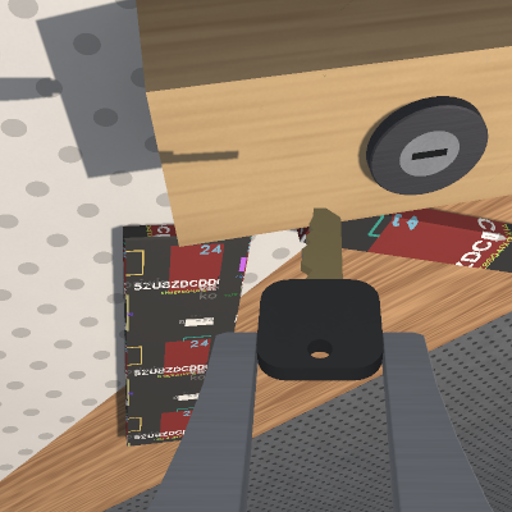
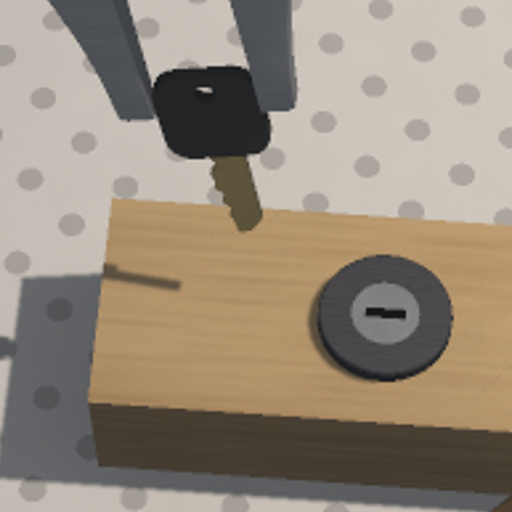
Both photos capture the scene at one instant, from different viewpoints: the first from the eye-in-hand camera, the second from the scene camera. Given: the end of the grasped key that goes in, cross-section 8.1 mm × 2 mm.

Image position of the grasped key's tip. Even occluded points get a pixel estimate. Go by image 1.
(319, 212)
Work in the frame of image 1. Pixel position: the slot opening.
(429, 154)
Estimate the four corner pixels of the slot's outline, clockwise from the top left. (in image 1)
(412, 153), (447, 148), (446, 155), (411, 160)
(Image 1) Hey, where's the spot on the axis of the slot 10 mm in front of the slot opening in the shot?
(443, 186)
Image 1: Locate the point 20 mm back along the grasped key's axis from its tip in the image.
(319, 280)
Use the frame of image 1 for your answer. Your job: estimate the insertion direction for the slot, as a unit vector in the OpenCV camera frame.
[-0.21, -0.77, 0.60]
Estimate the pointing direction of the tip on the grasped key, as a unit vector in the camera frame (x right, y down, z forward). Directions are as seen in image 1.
[0.00, -0.64, 0.77]
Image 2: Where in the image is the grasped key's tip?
(245, 227)
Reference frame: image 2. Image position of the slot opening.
(385, 313)
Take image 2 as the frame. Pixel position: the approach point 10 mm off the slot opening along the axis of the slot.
(388, 289)
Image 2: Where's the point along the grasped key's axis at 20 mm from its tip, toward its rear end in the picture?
(224, 156)
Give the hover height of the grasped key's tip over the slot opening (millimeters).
18.1 mm
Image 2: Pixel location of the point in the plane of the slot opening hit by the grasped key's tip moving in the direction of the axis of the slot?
(245, 272)
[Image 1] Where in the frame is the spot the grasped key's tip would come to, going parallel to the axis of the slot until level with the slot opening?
(302, 149)
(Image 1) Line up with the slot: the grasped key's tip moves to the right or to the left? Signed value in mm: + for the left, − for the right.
-25.9
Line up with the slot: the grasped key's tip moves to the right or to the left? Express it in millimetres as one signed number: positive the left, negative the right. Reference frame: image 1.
-25.9
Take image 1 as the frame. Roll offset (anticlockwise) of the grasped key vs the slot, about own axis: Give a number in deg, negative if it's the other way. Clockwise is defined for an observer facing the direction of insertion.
0
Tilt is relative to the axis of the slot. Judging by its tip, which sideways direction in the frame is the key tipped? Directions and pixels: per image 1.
Right
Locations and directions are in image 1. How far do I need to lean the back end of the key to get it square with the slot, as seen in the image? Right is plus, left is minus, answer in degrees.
8°
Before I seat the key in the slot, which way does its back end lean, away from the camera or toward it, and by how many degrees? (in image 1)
Toward the camera, by 15 degrees.
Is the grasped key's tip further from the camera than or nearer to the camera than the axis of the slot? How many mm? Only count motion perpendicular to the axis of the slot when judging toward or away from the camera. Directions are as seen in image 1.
nearer, 15.9 mm
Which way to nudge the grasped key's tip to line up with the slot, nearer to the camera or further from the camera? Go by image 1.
further
